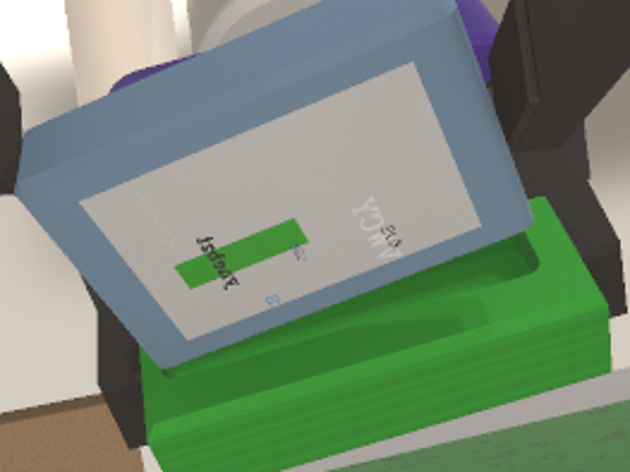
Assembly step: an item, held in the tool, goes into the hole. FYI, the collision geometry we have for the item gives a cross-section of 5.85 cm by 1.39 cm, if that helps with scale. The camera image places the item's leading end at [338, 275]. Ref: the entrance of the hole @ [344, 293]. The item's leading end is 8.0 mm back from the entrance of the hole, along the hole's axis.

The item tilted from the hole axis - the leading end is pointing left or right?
Right
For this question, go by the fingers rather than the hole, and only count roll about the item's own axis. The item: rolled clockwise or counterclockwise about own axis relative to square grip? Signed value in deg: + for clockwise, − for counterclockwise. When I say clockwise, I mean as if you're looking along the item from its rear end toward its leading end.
-1
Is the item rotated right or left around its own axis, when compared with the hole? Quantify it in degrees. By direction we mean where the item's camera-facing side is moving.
Left, 5 deg
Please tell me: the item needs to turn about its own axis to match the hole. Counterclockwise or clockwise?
Counterclockwise
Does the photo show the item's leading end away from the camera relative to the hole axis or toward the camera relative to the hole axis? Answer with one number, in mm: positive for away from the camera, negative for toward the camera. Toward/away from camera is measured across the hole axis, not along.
-4.8
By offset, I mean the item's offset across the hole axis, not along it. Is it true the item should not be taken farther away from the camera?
No
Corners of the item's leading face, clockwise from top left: [169, 315], [509, 181], [527, 230], [170, 367]
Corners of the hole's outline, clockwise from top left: [155, 316], [513, 211], [544, 269], [162, 382]
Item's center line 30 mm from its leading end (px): [248, 119]
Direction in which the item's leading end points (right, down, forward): [0.36, 0.62, 0.70]
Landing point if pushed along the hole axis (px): [350, 313]
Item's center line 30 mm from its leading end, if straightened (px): [288, 101]
